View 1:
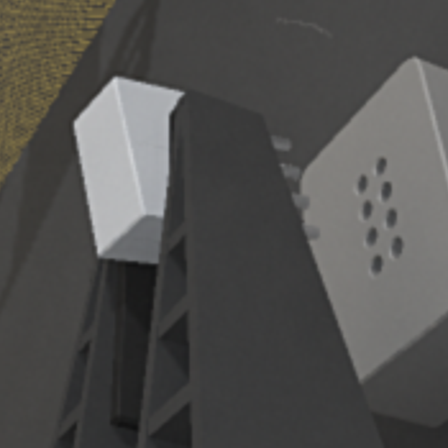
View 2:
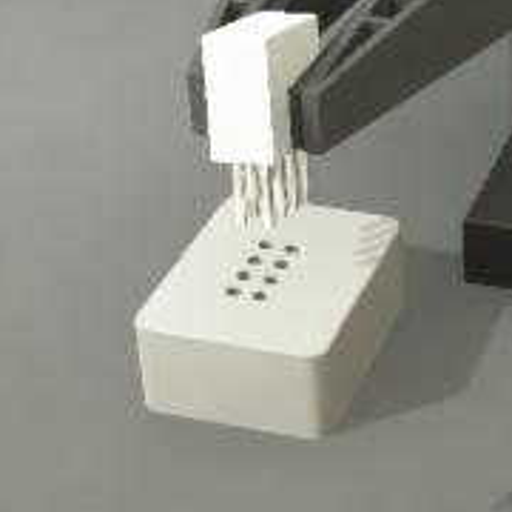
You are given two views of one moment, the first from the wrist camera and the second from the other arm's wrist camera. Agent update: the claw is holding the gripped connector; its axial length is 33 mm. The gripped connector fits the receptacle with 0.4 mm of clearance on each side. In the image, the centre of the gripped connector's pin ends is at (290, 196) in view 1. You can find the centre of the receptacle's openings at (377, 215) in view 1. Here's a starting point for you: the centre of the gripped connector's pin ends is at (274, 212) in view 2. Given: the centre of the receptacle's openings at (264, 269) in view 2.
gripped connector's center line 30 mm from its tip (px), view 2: (262, 41)
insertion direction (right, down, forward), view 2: [-0.02, 0.85, 0.52]
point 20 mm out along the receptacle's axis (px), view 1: (263, 177)
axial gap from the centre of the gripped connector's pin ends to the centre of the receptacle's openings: 13.3 mm
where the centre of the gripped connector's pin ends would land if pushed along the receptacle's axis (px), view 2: (279, 275)
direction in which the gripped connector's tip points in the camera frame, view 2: [0.02, 0.96, 0.27]
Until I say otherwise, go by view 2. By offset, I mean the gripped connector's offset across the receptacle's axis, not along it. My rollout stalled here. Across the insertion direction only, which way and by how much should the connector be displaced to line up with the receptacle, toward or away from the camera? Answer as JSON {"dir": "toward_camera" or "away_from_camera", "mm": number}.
{"dir": "away_from_camera", "mm": 2.6}
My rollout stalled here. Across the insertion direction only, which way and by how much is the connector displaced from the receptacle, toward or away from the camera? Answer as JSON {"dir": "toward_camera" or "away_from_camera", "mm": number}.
{"dir": "toward_camera", "mm": 2.6}
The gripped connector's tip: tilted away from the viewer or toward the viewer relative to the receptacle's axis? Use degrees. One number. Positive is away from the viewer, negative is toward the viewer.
-16
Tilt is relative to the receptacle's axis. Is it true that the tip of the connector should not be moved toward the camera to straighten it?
Yes
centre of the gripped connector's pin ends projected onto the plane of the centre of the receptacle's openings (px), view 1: (363, 220)
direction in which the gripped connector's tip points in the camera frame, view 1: [0.80, 0.20, 0.56]
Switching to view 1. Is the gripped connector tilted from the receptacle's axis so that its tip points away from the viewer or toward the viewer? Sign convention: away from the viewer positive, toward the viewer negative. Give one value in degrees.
15
